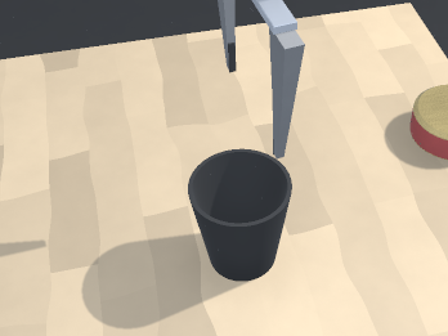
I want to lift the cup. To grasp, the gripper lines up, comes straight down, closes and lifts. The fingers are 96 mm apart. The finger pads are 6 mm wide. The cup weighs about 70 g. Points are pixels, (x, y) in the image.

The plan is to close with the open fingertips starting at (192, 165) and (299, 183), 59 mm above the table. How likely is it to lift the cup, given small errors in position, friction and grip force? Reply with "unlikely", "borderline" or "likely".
unlikely
